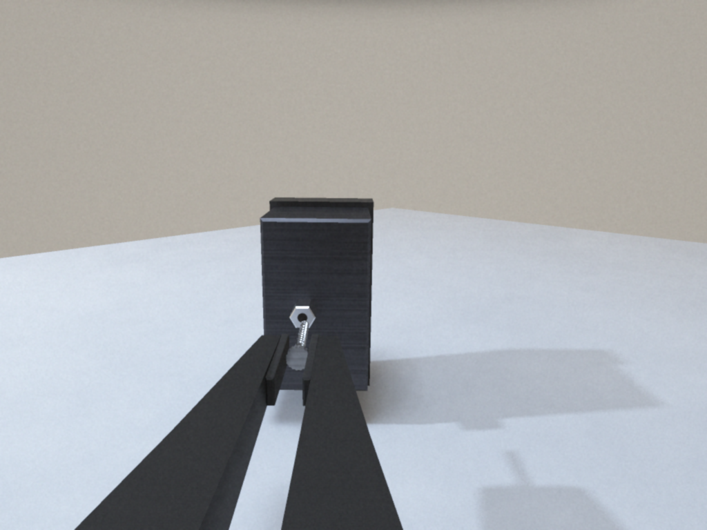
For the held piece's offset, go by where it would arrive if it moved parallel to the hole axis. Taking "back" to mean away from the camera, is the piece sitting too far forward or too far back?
too far forward
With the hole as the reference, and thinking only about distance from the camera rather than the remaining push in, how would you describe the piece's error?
Closer to the camera than the target
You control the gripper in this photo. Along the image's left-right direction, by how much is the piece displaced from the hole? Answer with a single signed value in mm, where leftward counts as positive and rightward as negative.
-1.5 mm
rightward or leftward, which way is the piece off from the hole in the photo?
rightward
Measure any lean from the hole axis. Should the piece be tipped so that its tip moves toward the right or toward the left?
Its tip should move toward the right.
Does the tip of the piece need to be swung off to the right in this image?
Yes.
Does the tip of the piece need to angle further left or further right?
Further right
